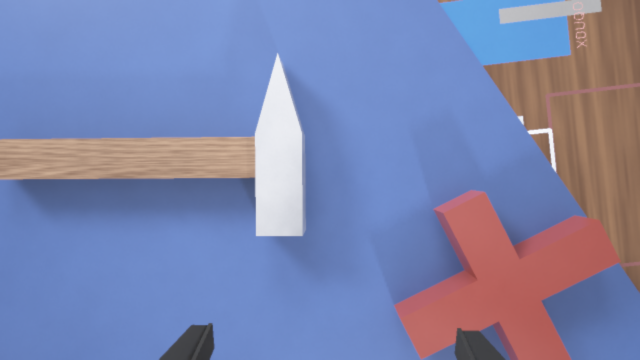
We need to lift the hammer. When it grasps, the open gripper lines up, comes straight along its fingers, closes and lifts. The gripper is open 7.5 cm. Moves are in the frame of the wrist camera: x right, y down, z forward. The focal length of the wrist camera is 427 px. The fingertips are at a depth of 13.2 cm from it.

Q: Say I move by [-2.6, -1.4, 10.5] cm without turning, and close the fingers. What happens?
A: The fingers miss it, and close on air.
